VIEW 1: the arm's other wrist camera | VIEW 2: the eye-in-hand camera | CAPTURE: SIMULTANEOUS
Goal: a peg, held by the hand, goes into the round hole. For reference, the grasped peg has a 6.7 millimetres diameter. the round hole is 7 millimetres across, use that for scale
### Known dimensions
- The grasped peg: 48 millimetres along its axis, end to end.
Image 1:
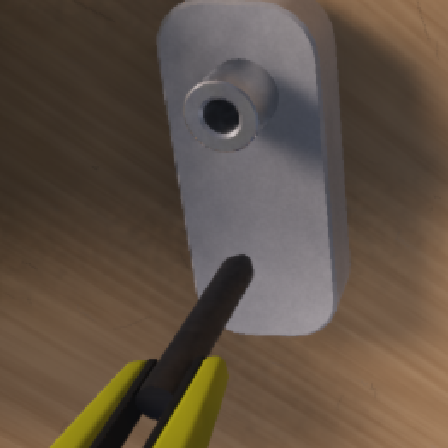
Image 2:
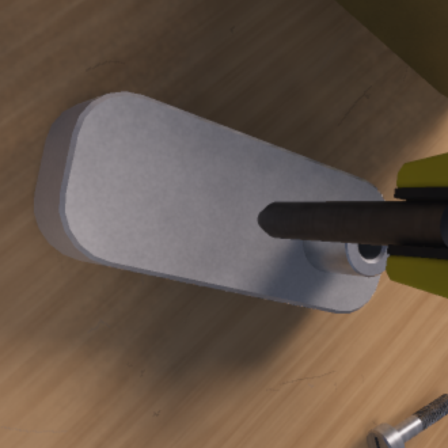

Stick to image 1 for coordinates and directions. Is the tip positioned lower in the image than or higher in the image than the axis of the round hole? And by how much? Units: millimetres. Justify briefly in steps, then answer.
Tip at (243, 262), round hole at (220, 117)
Gap along the axis ≈ 3.6 mm
Pushed straight in, it lands at (247, 254)
Its miss has a component of 138.4 px toward the bottom of the picture
Scale that way ≈ 4.66 px/mm
Offset = 138.4 / 4.66 = 29.7 mm
=> lower, 29.7 mm
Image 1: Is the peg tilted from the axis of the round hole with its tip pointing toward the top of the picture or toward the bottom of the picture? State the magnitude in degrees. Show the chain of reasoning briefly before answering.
Tip at (243, 262)
30 mm back along its center line: (195, 340)
If it were straight, that would be at (195, 340)
The difference has a component of 0.0 px toward the bottom of the picture
At about 4.89 px/mm, that's 0.0 / 4.89 = 0.0 mm
Its tail end leans asin(0.0 / 30) = 0° that way
=> 0 degrees
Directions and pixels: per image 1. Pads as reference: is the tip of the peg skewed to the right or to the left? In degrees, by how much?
0 degrees
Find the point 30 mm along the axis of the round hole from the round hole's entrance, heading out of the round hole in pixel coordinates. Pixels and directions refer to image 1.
(164, 176)
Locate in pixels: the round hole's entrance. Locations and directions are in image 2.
(372, 244)
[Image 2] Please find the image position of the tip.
(265, 219)
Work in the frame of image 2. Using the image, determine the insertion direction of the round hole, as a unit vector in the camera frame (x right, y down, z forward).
[-0.62, -0.12, 0.77]
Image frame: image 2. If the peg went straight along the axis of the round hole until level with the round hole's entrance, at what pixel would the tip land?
(255, 219)
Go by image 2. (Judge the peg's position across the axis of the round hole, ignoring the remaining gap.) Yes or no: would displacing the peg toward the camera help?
No
